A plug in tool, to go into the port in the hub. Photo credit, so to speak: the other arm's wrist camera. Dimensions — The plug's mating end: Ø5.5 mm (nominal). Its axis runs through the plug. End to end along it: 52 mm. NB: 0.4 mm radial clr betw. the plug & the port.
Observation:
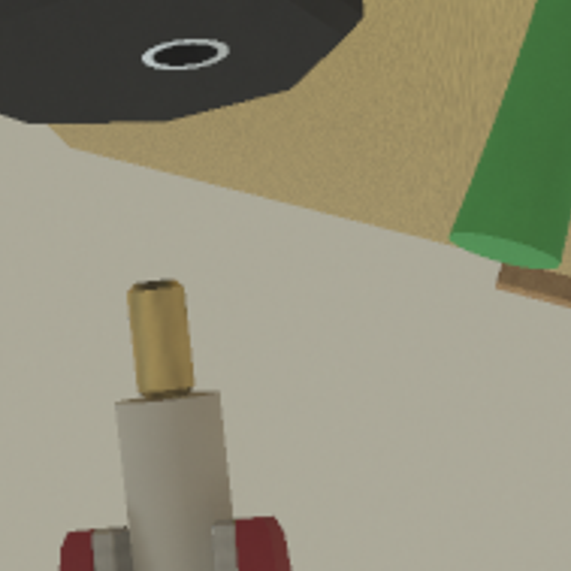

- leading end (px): [154, 281]
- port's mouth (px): [185, 54]
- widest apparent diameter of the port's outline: 67 px
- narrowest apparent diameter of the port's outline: 22 px
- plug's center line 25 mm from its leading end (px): [183, 543]
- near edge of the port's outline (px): [185, 42]
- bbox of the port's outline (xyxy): [152, 42, 218, 65]
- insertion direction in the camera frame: [-0.08, -0.99, 0.08]
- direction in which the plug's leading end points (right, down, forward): [-0.11, -0.99, -0.06]
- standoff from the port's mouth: 20.7 mm
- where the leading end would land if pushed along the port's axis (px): [137, 67]
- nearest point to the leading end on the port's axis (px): [203, 272]
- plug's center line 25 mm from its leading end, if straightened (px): [175, 547]
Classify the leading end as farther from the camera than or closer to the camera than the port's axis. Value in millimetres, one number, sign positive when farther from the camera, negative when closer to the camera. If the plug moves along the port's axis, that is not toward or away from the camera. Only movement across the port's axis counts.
2.4
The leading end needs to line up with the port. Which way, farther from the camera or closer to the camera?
closer
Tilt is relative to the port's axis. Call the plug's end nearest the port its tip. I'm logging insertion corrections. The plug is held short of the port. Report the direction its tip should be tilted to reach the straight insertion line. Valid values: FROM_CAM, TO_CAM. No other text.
FROM_CAM
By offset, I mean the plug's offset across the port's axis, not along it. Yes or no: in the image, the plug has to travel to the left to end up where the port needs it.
No
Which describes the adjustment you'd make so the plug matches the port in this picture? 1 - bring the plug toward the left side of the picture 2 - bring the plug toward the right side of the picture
2
